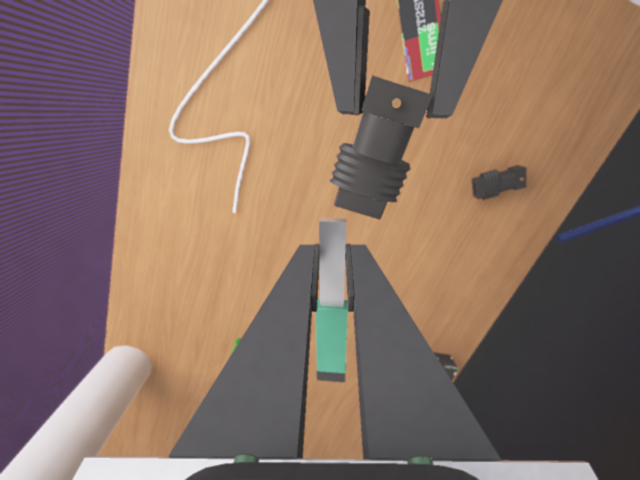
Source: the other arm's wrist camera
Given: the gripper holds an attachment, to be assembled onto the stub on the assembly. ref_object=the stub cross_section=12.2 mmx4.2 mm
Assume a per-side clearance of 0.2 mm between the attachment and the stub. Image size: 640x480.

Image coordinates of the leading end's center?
[357, 207]
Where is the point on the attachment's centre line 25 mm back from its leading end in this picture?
[376, 154]
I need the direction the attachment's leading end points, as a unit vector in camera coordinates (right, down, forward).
[-0.26, 0.82, 0.51]
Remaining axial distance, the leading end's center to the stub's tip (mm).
3.2 mm
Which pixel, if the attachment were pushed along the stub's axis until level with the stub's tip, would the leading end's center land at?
[357, 213]
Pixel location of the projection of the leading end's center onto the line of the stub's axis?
[332, 213]
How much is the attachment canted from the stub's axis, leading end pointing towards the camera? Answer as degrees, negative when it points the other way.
-1
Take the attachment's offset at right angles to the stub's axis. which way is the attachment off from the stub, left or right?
right
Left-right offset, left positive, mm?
-11.1 mm
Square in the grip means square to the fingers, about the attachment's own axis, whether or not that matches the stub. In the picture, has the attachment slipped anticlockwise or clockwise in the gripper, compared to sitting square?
anticlockwise
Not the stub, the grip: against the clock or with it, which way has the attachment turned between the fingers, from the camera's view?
against
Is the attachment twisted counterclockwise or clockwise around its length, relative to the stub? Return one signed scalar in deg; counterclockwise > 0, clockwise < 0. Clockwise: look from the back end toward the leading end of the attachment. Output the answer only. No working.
-2
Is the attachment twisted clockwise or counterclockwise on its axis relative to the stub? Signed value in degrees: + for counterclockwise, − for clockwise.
-2
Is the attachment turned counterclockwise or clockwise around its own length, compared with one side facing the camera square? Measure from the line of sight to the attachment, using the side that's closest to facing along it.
counterclockwise
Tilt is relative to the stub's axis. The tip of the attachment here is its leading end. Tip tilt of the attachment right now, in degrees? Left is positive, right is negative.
+15°
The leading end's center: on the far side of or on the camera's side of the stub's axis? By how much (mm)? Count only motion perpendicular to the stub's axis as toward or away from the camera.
7.5 mm to the far side
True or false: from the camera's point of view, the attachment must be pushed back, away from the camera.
False
